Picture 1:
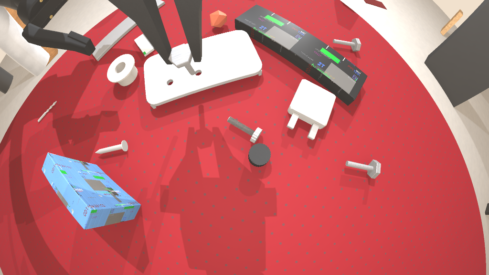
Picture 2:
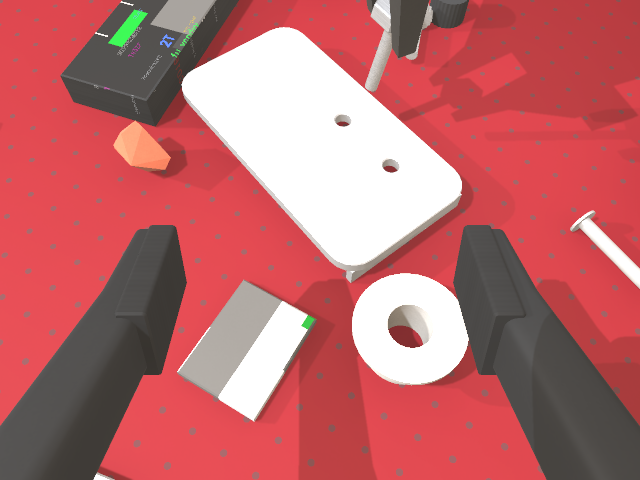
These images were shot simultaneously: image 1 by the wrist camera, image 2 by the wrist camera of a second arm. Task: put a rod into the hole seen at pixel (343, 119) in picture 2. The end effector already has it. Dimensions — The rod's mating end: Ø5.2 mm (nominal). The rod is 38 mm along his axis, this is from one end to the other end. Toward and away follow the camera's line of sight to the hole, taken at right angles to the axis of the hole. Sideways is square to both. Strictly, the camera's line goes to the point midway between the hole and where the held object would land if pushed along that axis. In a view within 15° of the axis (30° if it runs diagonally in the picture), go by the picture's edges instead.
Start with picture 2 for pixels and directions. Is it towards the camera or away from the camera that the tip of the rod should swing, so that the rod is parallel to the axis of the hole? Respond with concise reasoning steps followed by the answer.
Tip at (370, 86)
20 mm back along its center line: (385, 46)
If it were straight, that would be at (375, 48)
The difference has a component of 3.2 px away from the camera
At about 1.82 px/mm, that's 3.2 / 1.82 = 1.8 mm
Its rear end leans asin(1.8 / 20) = 5° that way, so its tip points towards the camera
Final answer: Away
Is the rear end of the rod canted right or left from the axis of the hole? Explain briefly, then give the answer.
Tip at (370, 86)
20 mm back along its center line: (385, 46)
If it were straight, that would be at (375, 48)
The difference has a component of 9.5 px right
At about 2.63 px/mm, that's 9.5 / 2.63 = 3.6 mm
Its rear end leans asin(3.6 / 20) = 10° that way, so its tip points left
Final answer: Right
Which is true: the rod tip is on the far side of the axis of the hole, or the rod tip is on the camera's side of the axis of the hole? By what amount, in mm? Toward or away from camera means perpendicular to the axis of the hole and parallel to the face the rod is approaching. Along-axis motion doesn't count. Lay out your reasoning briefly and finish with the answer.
Picture 2: tip at (370, 86), hole at (343, 119)
Picture 1: tip at (192, 72), hole at (198, 72)
Let g be the gap along the axis, d the offset away from picture 2's camera, and s the offset to the right in picture 2
s ≈ 10.1 mm
In picture 2 it looks 13.9 mm out along the axis: 0.67 g + 0.74 d - 0.02 s = 13.9
In picture 1 it looks 1.7 mm out along the axis: 0.6 g - 0.61 d - 0.52 s = 1.7
Solving: g = 16.1 mm, d = 4.5 mm
Final answer: 4.5 mm to the far side
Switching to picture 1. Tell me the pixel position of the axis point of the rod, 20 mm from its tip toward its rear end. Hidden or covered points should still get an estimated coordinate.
(186, 63)
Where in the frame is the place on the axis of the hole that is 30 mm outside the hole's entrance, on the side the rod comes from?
(191, 54)
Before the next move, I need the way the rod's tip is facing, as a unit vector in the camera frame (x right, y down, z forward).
[0.00, 0.06, 1.00]
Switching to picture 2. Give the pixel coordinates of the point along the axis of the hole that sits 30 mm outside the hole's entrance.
(347, 66)
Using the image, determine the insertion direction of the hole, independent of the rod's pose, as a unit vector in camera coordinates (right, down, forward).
[-0.02, 0.50, 0.87]
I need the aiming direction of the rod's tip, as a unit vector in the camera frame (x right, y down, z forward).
[-0.21, 0.55, 0.81]
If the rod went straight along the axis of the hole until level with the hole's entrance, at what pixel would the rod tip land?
(367, 114)
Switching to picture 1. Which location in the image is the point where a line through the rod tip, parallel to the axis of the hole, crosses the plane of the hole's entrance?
(196, 81)
